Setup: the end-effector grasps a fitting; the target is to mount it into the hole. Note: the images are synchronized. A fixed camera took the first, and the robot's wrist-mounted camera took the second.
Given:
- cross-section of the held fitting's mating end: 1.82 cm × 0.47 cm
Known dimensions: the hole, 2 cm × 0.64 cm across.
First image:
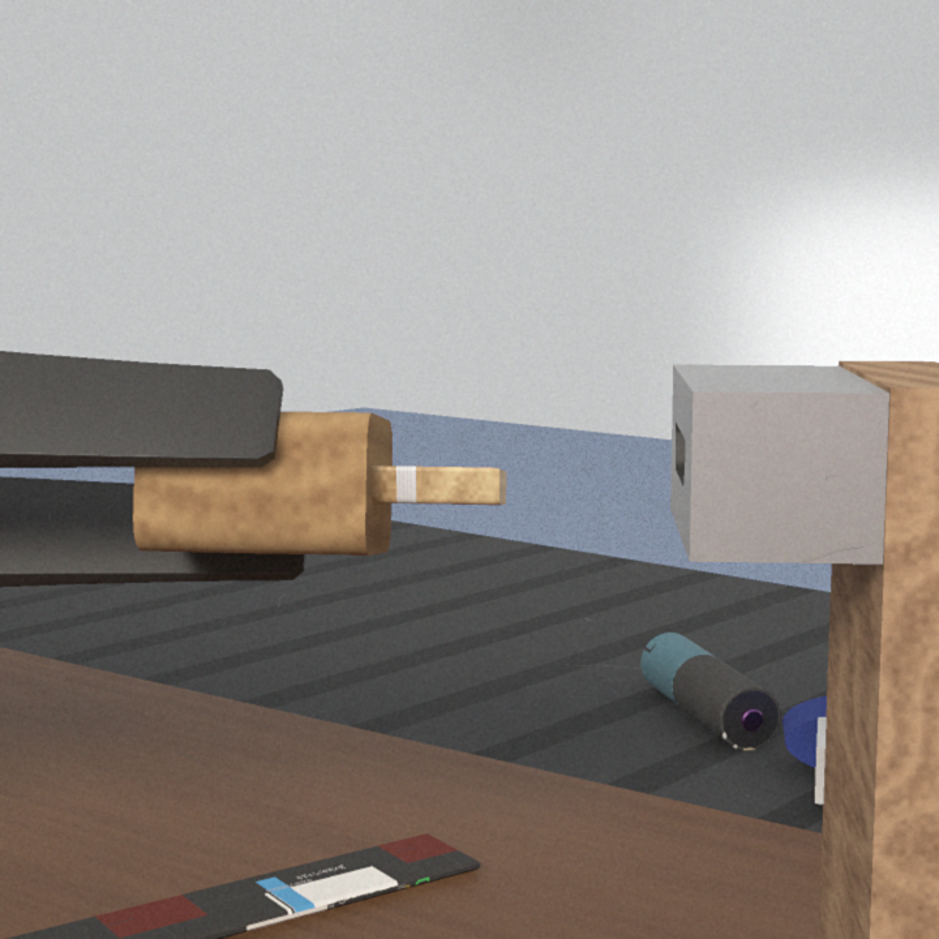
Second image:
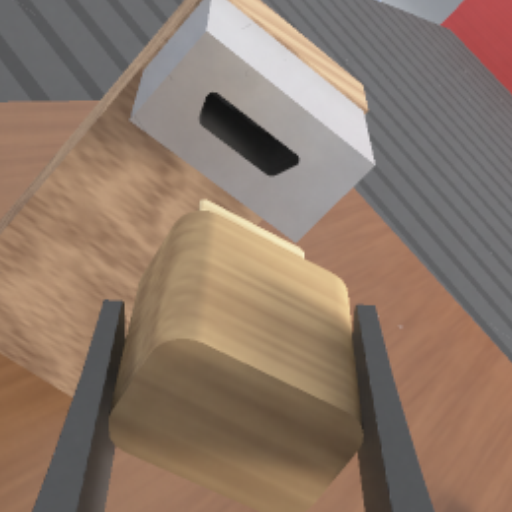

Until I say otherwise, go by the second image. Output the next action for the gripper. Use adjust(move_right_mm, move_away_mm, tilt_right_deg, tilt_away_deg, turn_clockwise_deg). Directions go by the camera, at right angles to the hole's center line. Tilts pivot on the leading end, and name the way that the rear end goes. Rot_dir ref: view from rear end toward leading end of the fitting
adjust(-0.5, -5.6, 1, 1, 10)
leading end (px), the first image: (503, 487)
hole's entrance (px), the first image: (679, 454)
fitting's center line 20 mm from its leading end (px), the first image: (351, 484)
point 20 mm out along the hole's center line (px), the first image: (528, 452)
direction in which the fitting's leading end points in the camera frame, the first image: [1.00, 0.02, -0.07]
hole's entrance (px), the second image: (246, 137)
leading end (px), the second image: (246, 235)
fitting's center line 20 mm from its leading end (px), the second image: (242, 307)
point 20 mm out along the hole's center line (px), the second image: (244, 192)
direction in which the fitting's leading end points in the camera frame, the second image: [0.01, -0.48, 0.88]
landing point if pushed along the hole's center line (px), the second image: (248, 167)
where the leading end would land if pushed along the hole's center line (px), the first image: (681, 489)

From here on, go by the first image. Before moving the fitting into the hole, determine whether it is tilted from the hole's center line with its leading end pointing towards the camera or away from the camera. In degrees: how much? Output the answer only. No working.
1.1 deg towards
